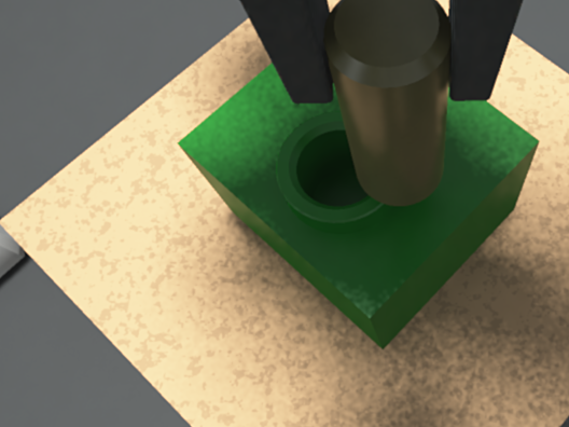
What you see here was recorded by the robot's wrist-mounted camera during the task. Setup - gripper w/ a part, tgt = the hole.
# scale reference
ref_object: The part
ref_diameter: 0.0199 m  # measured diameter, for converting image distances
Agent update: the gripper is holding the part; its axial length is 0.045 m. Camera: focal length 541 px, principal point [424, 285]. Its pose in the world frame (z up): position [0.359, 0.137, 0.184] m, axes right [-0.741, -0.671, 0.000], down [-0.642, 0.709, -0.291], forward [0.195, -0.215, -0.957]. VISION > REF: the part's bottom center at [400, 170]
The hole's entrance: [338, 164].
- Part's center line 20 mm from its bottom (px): [395, 119]
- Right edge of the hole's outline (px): [381, 156]
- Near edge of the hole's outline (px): [345, 202]
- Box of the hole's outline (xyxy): [295, 126, 381, 203]
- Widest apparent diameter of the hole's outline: 87 px
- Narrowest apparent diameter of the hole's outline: 76 px
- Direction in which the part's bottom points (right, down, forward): [0.00, 0.29, 0.96]
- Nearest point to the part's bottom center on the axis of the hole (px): [338, 163]
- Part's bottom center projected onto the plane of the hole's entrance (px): [400, 170]
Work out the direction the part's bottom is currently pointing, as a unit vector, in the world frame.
[0.00, 0.00, -1.00]
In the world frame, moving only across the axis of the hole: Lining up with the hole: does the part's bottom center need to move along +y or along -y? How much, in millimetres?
8.4 mm +y
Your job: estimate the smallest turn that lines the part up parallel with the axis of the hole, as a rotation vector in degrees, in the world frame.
[0, 0, 0]
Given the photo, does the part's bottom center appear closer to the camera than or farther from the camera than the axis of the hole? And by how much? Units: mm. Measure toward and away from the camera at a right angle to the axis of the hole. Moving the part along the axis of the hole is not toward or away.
4.5 mm closer
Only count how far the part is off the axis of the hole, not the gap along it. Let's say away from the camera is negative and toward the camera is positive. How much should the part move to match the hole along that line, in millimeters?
-4.5 mm
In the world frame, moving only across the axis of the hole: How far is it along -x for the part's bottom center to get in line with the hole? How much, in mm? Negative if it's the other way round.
-11.8
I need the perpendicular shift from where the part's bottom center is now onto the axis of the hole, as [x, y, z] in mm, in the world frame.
[11.8, 8.4, 0.0]
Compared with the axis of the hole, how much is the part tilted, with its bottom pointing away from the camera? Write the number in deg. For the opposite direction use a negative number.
-0.1
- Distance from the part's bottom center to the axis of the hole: 14.5 mm
